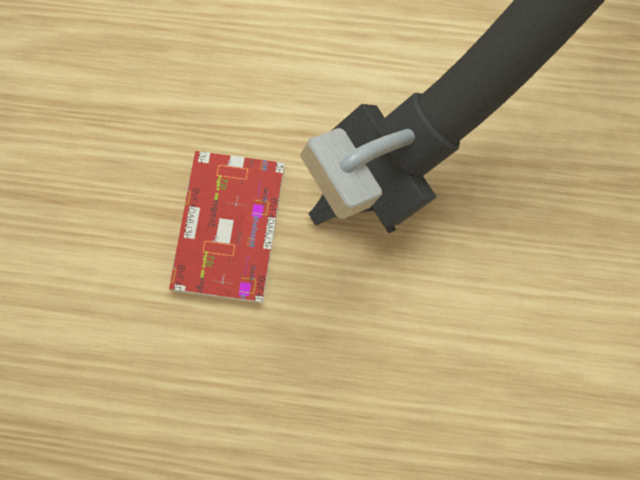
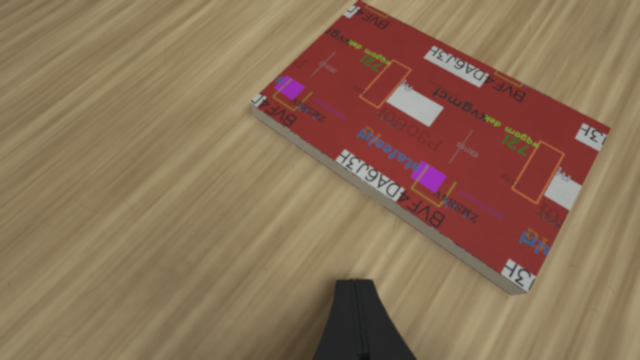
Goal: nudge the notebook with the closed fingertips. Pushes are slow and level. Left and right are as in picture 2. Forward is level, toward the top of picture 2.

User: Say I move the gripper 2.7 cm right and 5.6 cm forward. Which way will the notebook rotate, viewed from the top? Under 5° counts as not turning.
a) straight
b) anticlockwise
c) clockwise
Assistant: a
